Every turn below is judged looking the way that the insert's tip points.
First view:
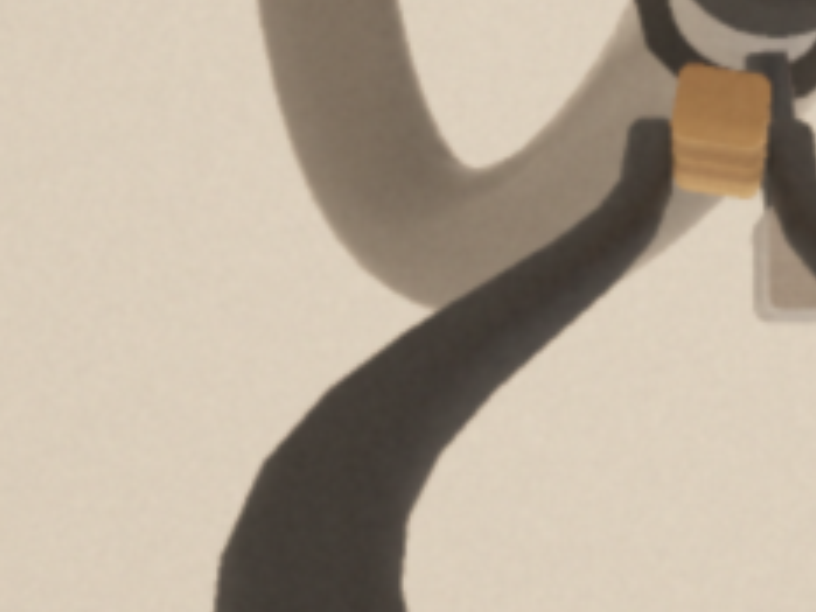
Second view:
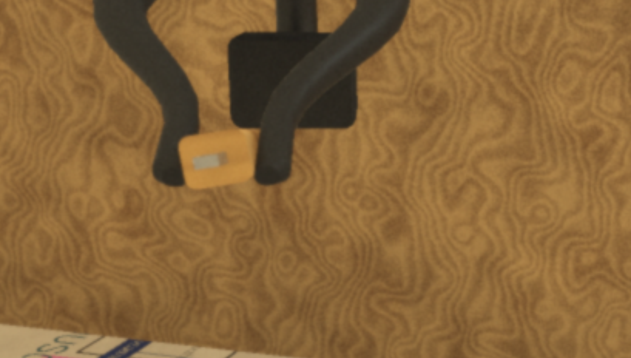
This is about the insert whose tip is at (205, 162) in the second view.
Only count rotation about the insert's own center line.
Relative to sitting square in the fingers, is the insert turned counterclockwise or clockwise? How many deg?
Clockwise, 8 degrees

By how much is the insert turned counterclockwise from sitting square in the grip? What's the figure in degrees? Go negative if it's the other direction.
-8
